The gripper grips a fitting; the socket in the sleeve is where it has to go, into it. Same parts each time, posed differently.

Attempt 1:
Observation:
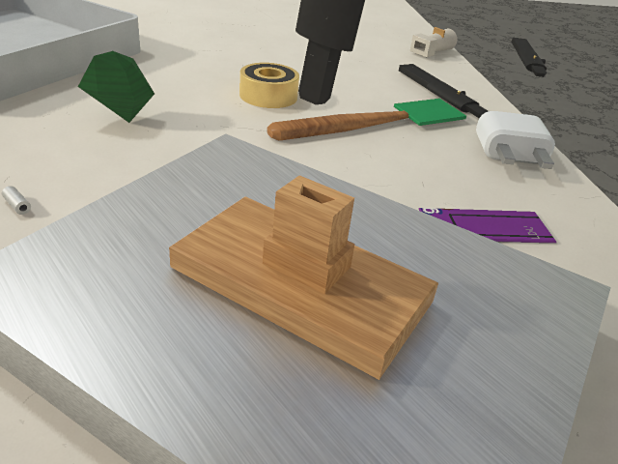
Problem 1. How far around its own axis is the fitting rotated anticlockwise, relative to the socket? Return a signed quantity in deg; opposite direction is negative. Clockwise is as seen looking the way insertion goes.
2
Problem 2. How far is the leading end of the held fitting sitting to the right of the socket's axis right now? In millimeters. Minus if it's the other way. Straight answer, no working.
-5
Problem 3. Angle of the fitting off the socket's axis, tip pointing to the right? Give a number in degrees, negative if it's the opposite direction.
-6
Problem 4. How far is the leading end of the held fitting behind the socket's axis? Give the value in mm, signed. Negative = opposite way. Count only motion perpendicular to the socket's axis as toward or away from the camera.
3
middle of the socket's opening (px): (315, 194)
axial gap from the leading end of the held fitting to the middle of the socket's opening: 29 mm

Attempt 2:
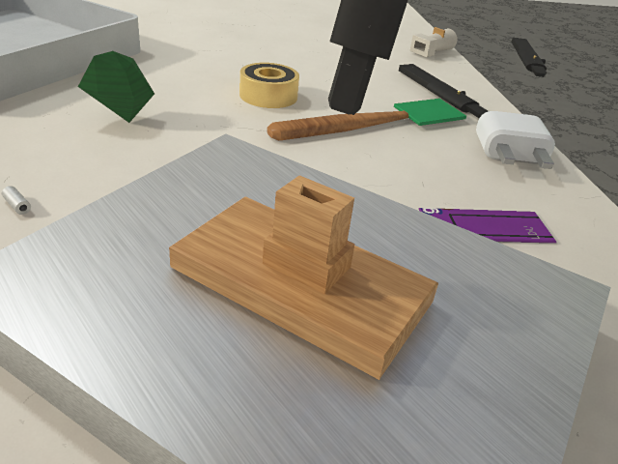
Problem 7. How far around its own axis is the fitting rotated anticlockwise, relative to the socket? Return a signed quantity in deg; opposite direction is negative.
15
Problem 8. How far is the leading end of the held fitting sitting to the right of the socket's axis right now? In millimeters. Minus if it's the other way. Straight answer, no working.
4
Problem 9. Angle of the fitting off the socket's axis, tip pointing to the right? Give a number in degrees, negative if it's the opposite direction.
-9
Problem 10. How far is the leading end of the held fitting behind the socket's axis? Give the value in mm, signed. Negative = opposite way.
3
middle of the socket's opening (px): (315, 194)
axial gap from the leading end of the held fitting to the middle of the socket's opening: 27 mm

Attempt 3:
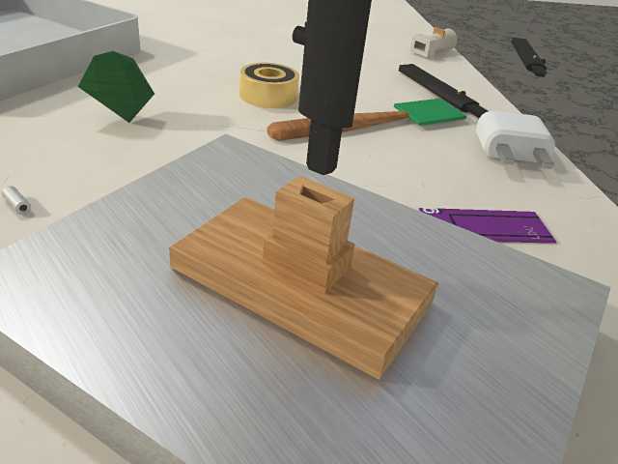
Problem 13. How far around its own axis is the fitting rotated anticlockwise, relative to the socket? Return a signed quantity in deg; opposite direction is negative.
0
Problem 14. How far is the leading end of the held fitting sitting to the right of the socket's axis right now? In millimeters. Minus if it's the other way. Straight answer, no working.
0
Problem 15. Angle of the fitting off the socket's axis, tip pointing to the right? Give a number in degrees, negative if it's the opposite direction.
0
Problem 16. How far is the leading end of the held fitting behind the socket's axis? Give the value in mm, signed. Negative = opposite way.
0
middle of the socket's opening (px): (315, 194)
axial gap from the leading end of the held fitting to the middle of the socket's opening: 9 mm

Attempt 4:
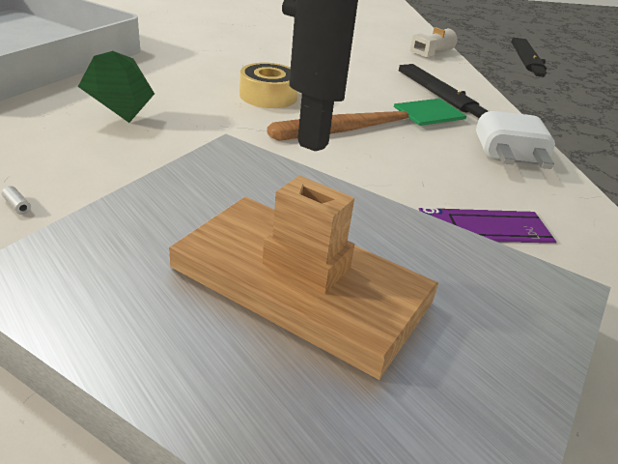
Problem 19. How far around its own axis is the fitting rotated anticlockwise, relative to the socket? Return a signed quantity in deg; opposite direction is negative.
2
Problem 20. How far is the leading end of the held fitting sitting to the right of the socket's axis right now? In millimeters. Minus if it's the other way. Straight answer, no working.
-3
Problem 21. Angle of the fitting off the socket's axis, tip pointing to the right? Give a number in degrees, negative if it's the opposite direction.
0
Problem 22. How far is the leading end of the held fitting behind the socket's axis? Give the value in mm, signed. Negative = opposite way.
2
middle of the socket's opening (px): (315, 194)
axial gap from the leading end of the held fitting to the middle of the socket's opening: 15 mm
